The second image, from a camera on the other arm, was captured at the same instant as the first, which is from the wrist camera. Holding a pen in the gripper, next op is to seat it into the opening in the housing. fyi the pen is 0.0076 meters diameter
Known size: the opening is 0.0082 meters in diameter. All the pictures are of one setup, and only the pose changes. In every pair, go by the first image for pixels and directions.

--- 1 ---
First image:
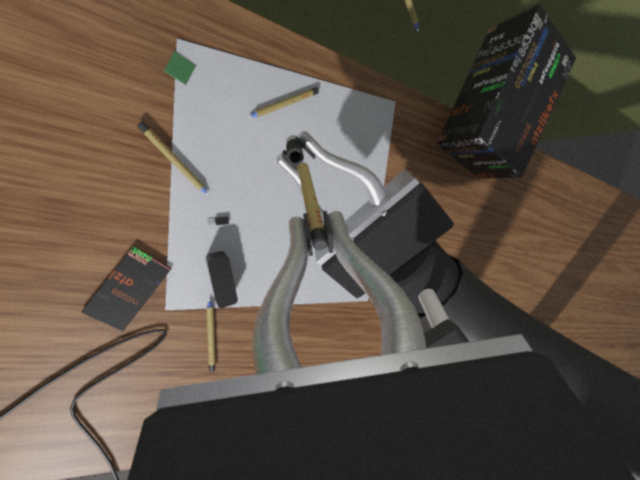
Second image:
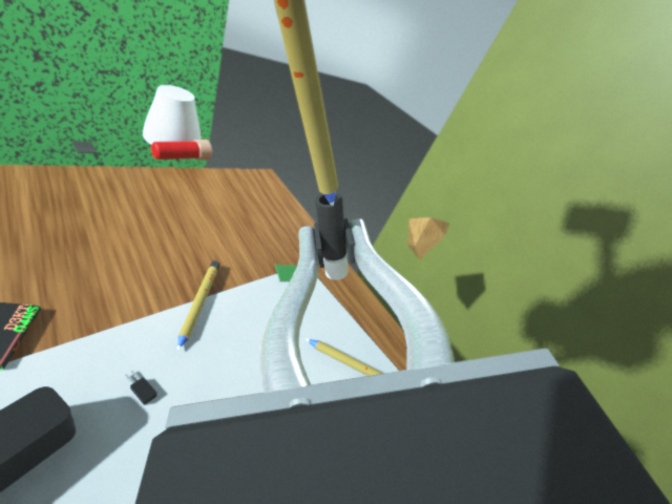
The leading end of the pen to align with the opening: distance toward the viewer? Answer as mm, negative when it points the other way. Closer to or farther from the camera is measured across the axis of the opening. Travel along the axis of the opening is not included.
3.4

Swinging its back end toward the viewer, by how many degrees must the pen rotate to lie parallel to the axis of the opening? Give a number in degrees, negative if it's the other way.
9.9

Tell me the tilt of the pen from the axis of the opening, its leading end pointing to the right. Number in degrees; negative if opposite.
-1.1

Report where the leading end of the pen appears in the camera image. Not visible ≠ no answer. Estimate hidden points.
(301, 161)

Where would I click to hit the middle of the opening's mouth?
(295, 157)

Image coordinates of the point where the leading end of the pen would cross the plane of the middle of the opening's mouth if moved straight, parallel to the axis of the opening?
(301, 161)

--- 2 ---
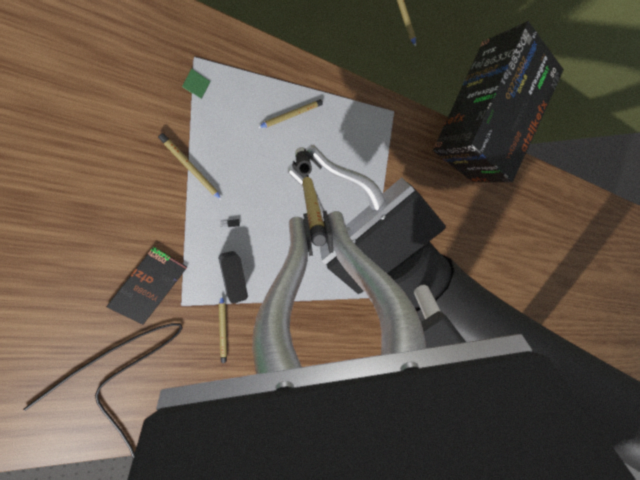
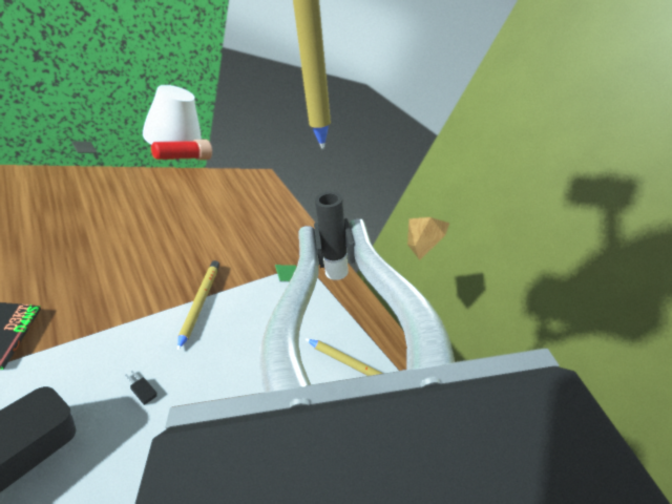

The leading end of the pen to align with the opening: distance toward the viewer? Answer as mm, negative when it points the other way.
0.0

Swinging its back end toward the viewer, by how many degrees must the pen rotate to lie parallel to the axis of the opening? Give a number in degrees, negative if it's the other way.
0.0

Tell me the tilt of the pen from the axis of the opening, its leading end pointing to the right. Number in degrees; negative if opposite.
0.0

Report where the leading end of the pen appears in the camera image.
(306, 177)

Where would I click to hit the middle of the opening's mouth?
(304, 168)

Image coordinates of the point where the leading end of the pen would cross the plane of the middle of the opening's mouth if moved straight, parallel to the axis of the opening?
(304, 168)

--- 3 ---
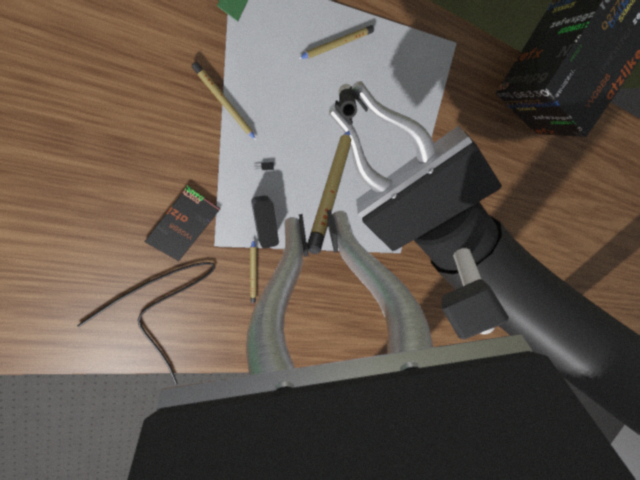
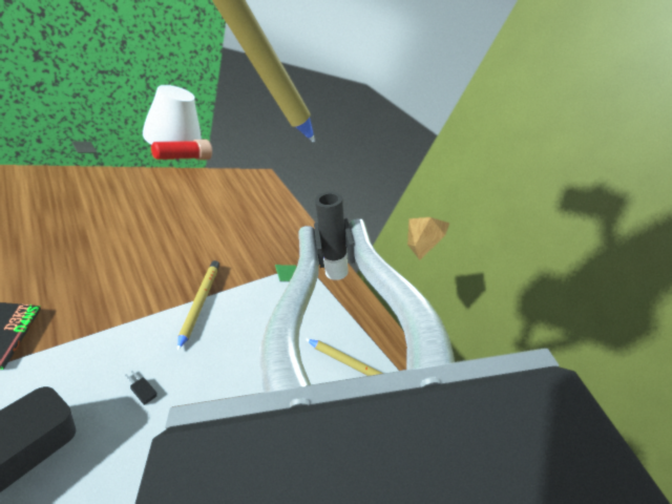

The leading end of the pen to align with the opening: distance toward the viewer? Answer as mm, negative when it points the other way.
3.0

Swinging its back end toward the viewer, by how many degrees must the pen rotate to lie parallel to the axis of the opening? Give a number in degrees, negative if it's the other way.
15.9

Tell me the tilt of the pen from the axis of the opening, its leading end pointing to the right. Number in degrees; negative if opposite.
16.5

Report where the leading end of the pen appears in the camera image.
(348, 129)

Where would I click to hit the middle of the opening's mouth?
(348, 109)

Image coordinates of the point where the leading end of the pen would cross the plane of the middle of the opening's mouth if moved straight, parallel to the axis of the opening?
(346, 115)
